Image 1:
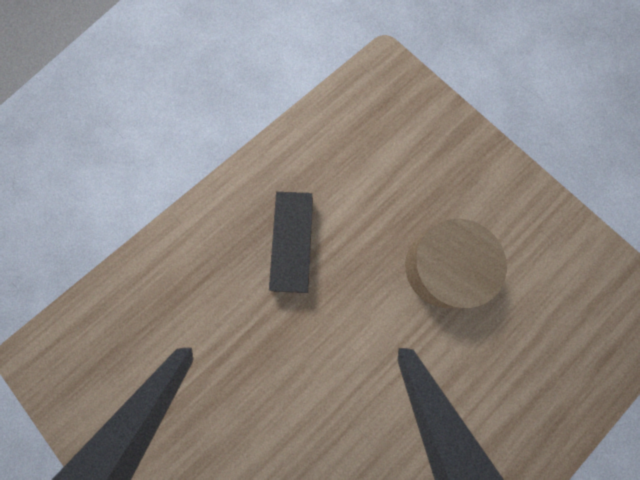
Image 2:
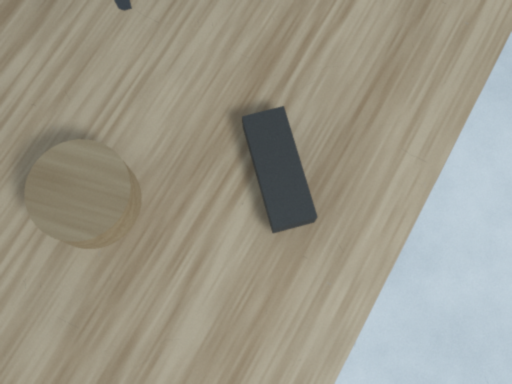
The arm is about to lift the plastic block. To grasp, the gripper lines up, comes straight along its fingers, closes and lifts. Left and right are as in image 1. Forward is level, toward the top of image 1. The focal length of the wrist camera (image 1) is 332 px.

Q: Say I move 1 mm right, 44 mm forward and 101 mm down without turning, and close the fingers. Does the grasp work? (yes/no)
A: yes
